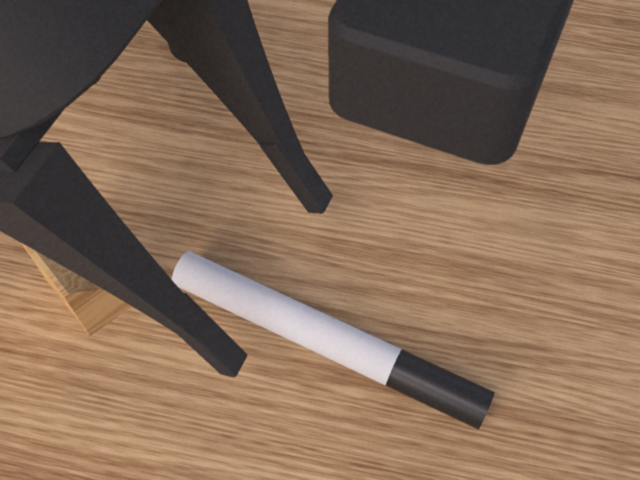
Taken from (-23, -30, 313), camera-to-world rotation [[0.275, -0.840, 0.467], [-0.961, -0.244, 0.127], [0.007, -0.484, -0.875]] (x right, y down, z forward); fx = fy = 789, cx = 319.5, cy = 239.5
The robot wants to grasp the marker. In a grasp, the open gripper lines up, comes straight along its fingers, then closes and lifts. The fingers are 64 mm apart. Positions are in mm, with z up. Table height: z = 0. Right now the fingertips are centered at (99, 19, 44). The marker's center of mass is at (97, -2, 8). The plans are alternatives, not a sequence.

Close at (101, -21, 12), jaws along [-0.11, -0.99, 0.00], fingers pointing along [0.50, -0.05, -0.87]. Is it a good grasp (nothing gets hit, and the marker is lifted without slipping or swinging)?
No

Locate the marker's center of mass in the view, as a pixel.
(328, 336)

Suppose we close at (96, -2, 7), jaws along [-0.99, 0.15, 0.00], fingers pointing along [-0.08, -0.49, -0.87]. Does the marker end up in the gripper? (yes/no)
yes

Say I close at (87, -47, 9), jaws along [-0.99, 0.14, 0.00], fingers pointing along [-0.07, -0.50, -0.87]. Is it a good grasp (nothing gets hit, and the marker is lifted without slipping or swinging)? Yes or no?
Yes

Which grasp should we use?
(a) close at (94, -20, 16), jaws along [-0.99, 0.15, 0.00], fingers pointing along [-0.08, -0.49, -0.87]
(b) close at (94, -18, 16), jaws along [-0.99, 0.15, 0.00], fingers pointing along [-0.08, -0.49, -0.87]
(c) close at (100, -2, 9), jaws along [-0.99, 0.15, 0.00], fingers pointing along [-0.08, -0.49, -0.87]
(c)

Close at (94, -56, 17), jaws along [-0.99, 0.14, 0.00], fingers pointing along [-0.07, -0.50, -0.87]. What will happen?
A finger catches its edge, and pushes it aside.

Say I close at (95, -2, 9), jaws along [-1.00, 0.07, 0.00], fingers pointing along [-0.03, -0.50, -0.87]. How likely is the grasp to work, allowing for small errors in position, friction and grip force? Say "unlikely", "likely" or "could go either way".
likely

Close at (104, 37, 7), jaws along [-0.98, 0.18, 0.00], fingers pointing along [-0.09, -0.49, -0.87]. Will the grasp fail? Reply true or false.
false

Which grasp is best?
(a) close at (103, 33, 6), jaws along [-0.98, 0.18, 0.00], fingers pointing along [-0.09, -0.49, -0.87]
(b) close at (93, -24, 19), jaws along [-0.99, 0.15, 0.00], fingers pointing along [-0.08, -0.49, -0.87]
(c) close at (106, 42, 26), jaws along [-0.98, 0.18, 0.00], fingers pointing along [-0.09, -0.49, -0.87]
(a)
